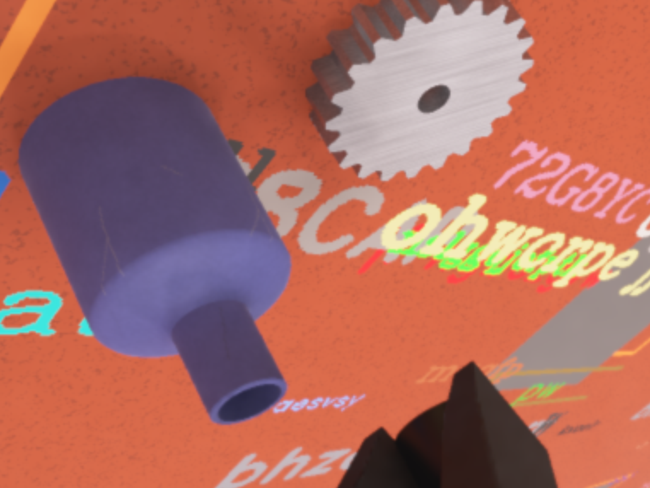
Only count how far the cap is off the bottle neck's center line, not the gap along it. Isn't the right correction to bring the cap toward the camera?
Yes

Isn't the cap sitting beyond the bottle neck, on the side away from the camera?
Yes

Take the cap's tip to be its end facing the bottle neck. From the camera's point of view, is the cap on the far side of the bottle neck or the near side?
The far side

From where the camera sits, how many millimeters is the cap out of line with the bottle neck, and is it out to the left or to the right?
23.8 mm, to the right

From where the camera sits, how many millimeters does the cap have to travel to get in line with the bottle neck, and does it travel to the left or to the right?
23.8 mm, to the left
